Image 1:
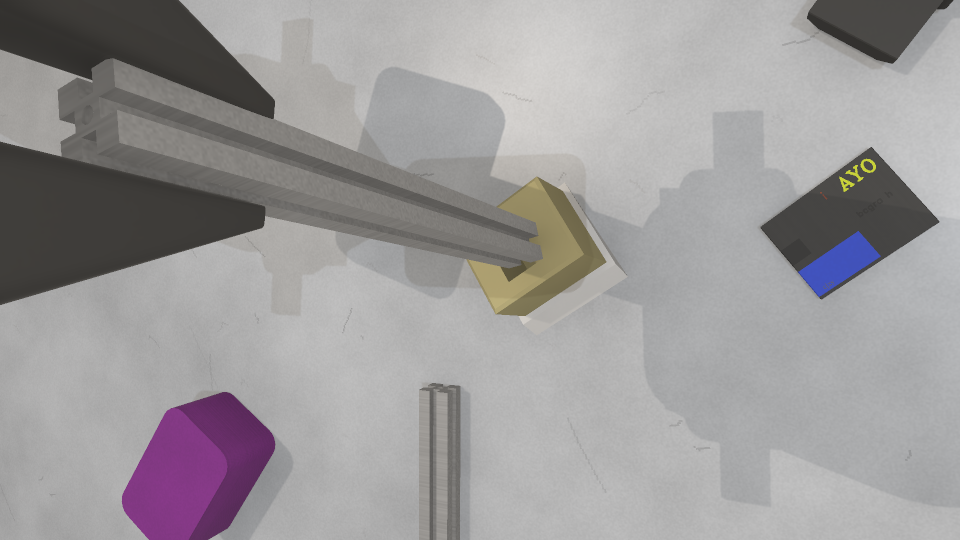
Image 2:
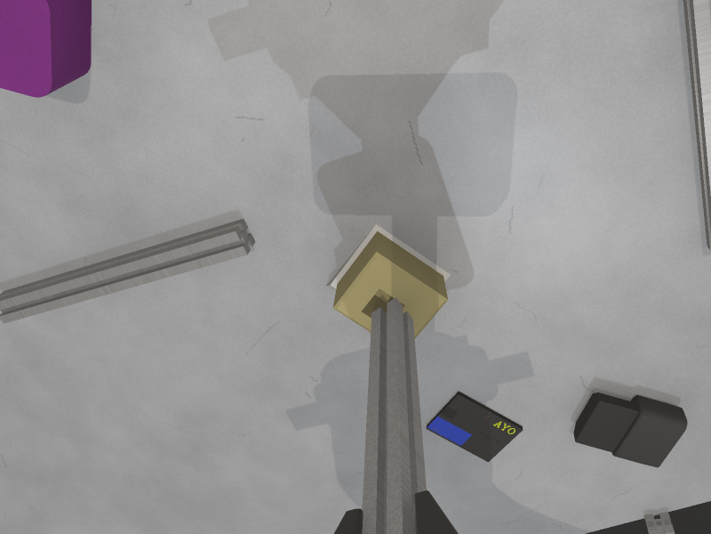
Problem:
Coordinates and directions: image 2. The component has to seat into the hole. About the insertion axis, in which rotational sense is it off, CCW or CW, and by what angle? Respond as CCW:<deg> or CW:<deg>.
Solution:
CW:19

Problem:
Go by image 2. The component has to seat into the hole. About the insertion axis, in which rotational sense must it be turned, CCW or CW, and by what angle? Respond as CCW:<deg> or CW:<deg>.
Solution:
CCW:19

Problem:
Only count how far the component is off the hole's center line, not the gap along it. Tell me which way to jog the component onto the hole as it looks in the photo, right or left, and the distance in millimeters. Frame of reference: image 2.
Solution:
Left, 3.2 millimeters

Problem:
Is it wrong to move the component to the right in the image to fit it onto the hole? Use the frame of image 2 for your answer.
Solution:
Yes

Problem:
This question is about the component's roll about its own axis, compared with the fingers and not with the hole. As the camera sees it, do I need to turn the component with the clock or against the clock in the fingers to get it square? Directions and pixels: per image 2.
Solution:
with

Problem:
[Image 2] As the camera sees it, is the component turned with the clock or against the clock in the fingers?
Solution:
against

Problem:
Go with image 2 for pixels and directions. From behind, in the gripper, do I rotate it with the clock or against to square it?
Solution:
with

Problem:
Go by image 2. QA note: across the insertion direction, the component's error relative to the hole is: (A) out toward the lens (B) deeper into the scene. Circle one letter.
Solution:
B

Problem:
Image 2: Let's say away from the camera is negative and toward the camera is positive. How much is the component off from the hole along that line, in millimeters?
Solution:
-1.9 mm

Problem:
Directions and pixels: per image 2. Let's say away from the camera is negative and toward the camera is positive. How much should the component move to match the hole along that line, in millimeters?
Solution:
+1.9 mm
